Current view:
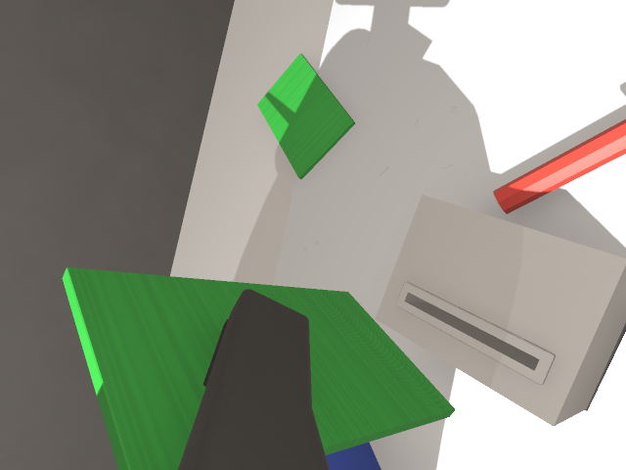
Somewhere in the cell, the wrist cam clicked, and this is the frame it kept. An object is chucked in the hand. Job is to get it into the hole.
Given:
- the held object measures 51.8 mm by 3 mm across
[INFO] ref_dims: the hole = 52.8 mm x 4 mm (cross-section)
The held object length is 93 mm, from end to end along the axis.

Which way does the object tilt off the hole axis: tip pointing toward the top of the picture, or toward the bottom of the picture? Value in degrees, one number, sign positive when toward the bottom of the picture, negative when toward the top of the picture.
0

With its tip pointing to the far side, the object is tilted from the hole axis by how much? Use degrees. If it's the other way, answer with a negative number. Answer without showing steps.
0

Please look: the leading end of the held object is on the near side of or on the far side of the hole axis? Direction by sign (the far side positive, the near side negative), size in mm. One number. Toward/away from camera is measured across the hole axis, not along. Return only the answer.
9

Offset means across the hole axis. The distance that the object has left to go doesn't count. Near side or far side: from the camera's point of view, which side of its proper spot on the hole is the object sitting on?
Far side

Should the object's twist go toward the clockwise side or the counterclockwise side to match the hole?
counterclockwise

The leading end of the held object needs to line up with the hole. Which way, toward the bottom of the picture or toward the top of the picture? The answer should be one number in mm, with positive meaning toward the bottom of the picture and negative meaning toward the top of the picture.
-6

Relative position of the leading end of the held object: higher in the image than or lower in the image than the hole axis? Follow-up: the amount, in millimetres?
Lower, 6 mm

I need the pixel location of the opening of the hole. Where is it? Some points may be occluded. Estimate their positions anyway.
[464, 327]

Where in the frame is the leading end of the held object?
[393, 347]

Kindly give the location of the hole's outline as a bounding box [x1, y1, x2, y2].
[404, 292, 539, 370]

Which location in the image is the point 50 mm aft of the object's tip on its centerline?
[277, 354]

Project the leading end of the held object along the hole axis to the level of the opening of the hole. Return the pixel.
[442, 344]

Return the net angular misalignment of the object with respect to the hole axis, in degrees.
0°
